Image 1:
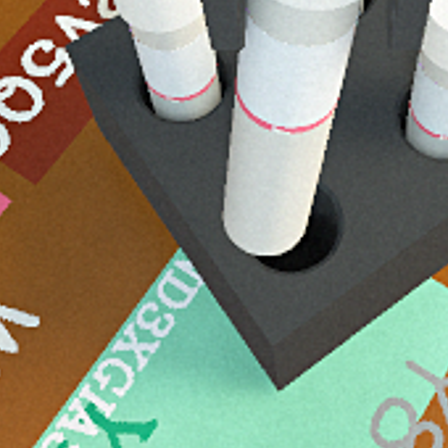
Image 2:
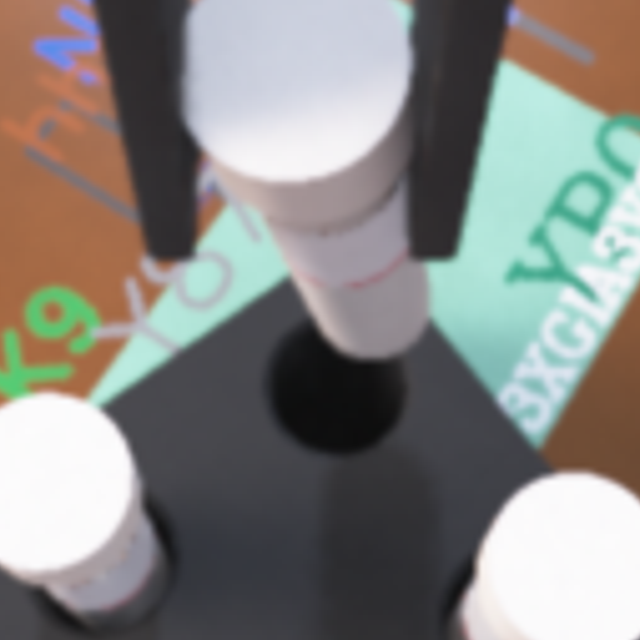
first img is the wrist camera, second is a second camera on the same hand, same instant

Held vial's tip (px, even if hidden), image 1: x=264, y=219
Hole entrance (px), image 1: x=290, y=222
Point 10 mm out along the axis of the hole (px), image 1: x=289, y=202
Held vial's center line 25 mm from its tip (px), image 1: x=278, y=140
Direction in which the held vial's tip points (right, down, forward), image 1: [-0.11, 0.60, 0.79]
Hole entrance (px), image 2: x=338, y=385
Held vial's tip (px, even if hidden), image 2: x=374, y=302
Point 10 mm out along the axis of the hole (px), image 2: x=340, y=363
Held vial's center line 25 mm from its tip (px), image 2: x=355, y=250
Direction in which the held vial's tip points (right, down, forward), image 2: [0.11, 0.27, 0.96]
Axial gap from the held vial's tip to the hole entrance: 17 mm
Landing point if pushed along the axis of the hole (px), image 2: x=368, y=344
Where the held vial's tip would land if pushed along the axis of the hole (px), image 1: x=268, y=252

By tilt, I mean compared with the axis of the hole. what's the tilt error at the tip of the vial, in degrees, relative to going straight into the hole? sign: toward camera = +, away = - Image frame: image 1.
+6°

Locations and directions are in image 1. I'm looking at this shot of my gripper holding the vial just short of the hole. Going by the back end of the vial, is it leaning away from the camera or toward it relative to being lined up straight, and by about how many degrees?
Away from the camera, 6°

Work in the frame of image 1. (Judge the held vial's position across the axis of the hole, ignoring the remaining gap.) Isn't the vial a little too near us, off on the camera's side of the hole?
Yes

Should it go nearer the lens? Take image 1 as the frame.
No
